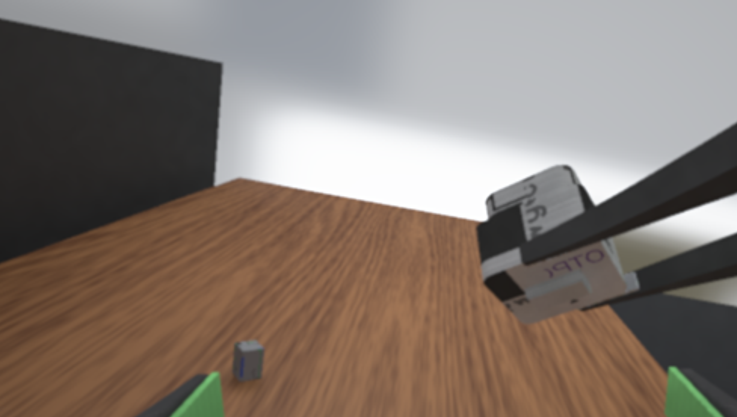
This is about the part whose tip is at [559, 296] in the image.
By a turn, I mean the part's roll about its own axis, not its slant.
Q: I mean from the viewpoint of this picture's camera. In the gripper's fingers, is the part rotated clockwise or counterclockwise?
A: Clockwise
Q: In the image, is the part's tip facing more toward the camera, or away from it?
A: Toward
